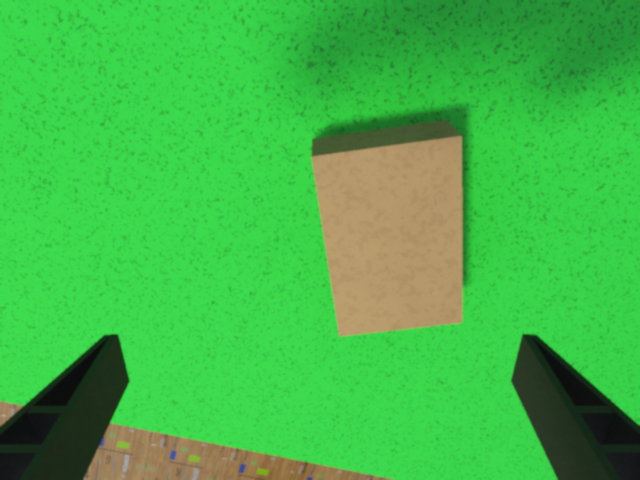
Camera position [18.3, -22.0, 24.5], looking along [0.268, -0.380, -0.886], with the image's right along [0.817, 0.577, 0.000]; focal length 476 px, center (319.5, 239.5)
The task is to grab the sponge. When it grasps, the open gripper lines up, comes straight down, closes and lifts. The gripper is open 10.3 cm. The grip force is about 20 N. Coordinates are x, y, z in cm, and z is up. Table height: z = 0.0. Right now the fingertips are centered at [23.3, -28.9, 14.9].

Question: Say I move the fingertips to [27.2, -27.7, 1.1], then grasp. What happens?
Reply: It's held firmly, and lifts cleanly.

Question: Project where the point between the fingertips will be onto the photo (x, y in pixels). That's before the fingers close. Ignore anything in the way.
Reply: [394, 199]

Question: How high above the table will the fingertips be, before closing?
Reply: 1.1 cm
